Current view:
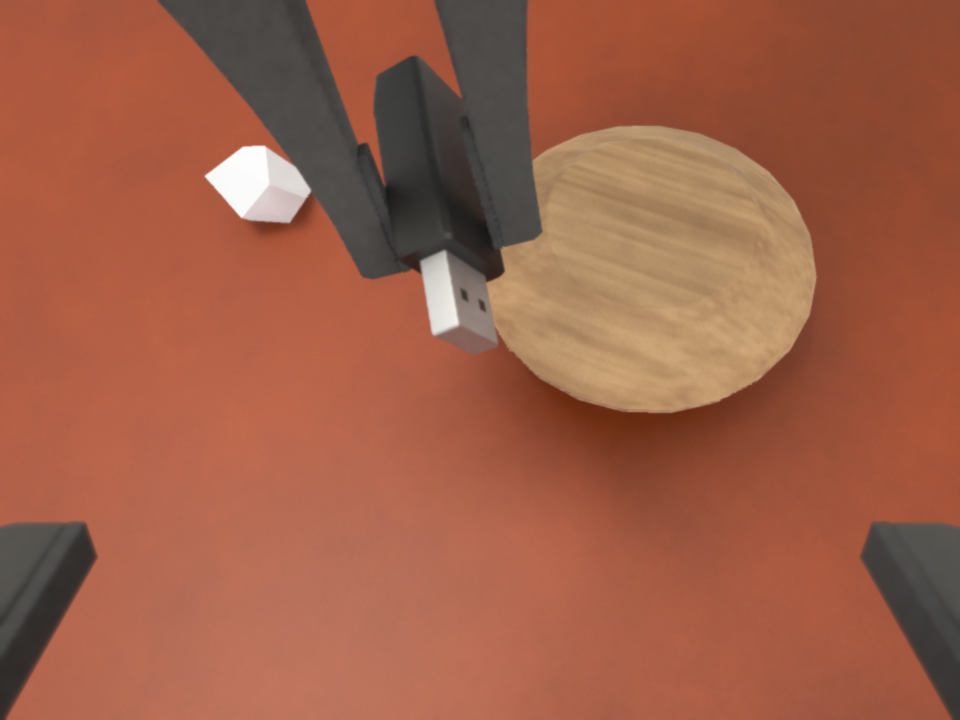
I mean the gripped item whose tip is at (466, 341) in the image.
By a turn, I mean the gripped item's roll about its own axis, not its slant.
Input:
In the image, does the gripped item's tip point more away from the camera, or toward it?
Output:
Toward
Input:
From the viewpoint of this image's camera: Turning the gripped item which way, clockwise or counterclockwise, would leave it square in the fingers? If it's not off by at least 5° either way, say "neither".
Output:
Clockwise
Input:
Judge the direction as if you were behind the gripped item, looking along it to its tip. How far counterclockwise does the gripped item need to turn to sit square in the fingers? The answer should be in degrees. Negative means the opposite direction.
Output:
+19
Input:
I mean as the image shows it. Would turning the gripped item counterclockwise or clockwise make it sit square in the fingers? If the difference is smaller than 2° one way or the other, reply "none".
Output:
Clockwise
